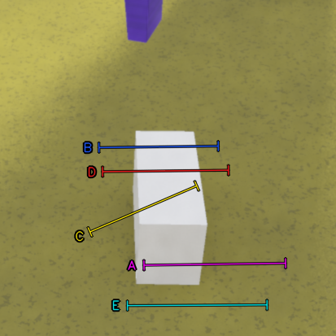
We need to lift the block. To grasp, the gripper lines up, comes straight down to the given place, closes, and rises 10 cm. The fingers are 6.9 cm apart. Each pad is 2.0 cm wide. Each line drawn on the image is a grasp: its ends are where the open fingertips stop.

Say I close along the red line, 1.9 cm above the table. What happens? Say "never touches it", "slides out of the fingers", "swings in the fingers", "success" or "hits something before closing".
success
